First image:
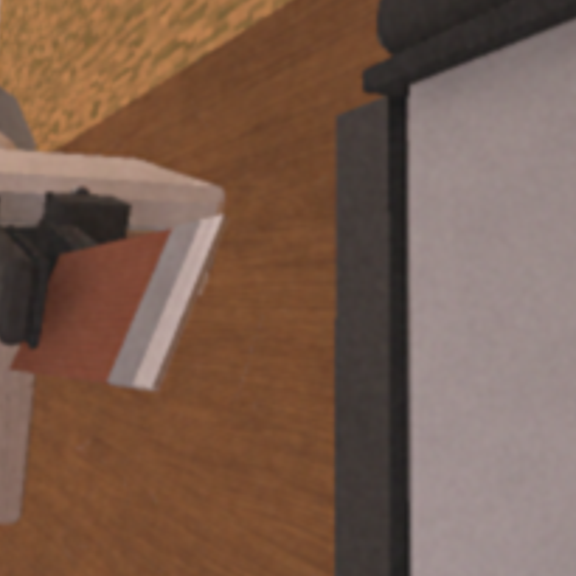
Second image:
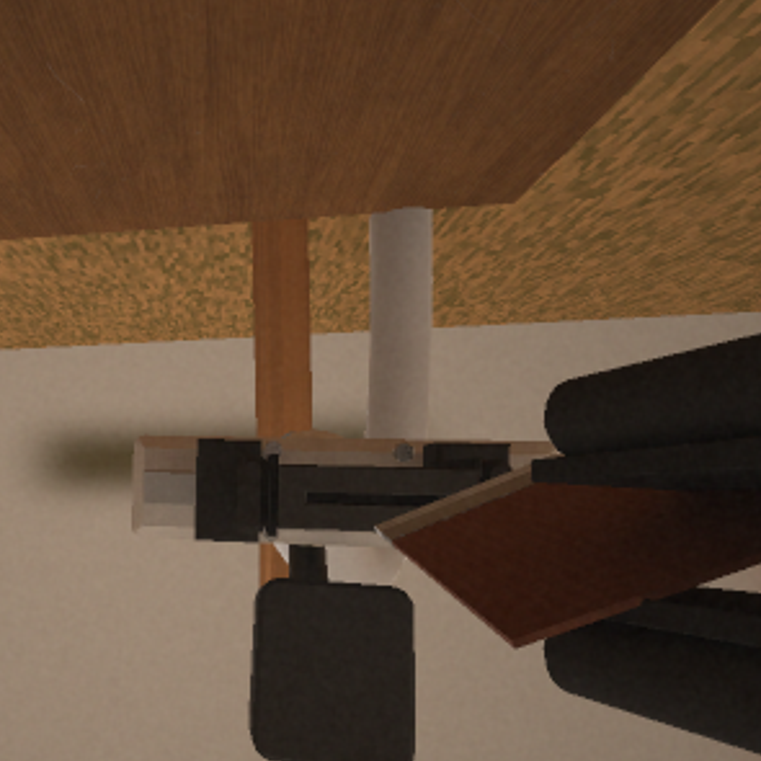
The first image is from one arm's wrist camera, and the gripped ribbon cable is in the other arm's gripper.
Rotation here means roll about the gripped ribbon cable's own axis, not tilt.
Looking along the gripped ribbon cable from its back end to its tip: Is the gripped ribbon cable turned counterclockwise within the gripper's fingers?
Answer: Yes
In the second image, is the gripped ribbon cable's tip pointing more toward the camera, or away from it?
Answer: Away
